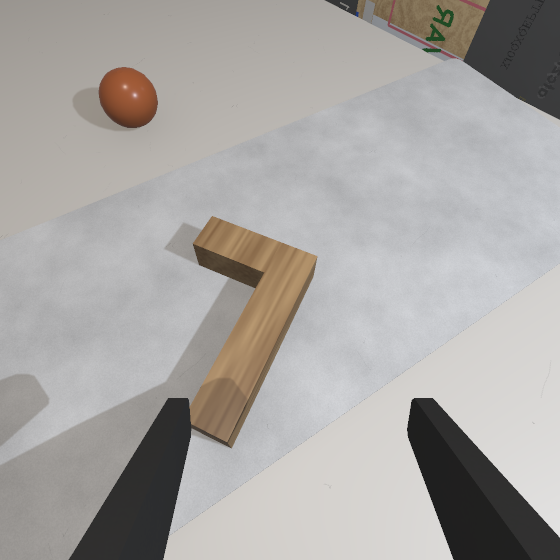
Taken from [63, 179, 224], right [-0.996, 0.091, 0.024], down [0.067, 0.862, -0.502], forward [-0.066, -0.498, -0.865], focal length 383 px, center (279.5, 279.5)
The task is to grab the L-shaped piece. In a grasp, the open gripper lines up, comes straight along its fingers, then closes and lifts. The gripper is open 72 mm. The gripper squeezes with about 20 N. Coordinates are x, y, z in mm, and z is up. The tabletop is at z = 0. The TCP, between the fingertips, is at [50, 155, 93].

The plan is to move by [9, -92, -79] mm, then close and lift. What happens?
It's held firmly, and lifts cleanly.

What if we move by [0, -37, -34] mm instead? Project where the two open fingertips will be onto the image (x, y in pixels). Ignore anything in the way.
[205, 343] and [364, 344]

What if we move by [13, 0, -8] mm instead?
[156, 423] and [365, 422]

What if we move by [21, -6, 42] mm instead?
[69, 361] and [373, 362]

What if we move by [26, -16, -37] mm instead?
[146, 399] and [314, 399]

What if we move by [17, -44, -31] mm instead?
[167, 329] and [326, 329]

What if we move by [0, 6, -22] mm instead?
[200, 444] and [395, 443]

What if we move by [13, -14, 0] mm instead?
[153, 376] and [363, 376]

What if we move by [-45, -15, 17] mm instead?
[326, 342] and [552, 343]
